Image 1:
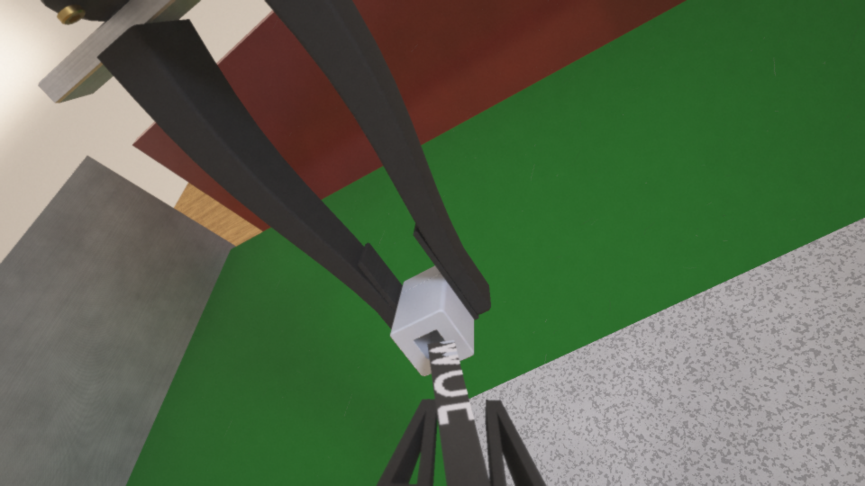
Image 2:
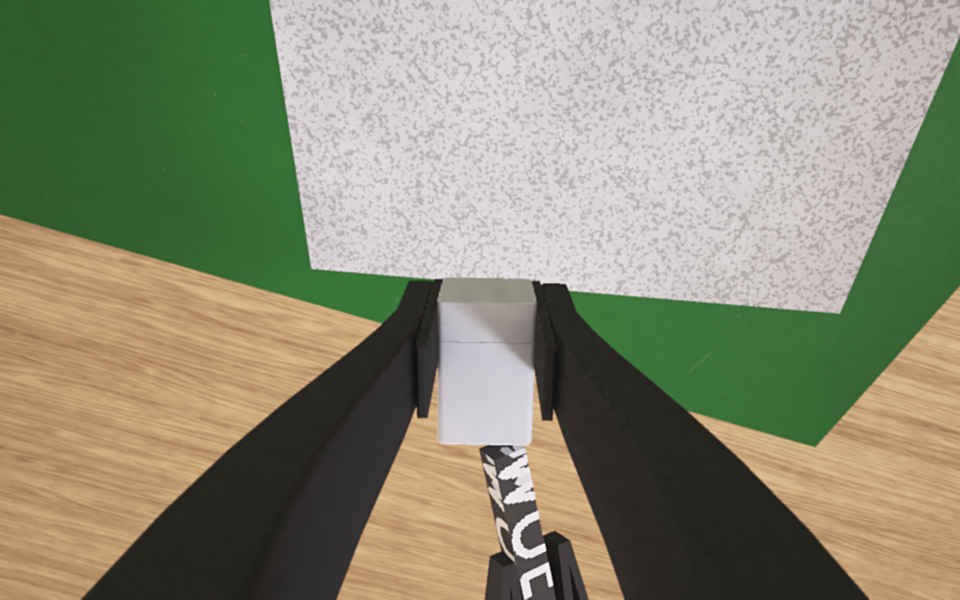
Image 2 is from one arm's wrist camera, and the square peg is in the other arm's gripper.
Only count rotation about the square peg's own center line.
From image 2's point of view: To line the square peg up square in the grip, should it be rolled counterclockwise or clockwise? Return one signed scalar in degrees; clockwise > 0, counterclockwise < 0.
-5.5
